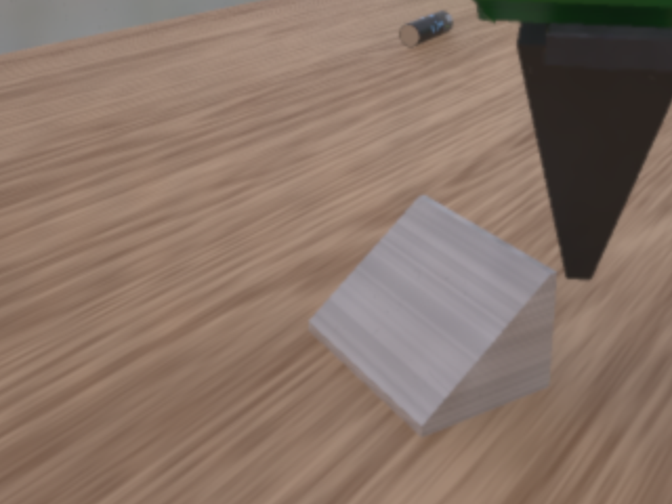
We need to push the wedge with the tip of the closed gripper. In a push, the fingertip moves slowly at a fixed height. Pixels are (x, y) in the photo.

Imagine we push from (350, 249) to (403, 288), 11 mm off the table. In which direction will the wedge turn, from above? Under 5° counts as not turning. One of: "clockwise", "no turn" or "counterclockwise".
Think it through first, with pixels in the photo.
In the photo, it goes mostly right.
The center of mass is at (440, 314).
The push's line passes through the center of mass.
Pushing right, through the center of mass, slides it with almost no turn.
Answer: no turn
